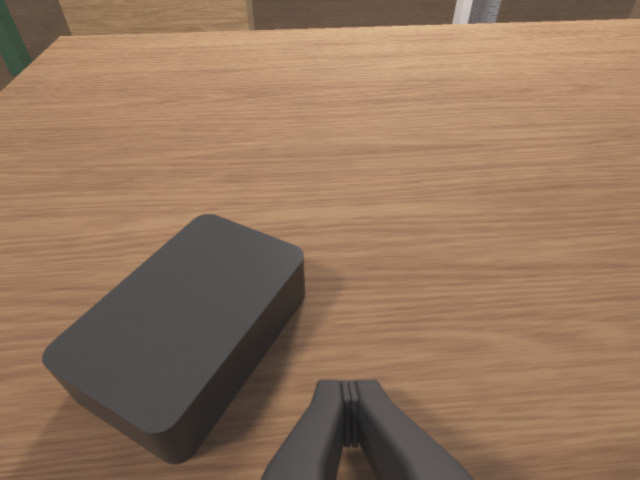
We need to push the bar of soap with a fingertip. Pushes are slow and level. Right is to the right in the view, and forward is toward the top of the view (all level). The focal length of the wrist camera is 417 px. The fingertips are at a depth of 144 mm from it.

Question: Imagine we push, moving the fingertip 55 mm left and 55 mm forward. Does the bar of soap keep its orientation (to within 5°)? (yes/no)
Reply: no
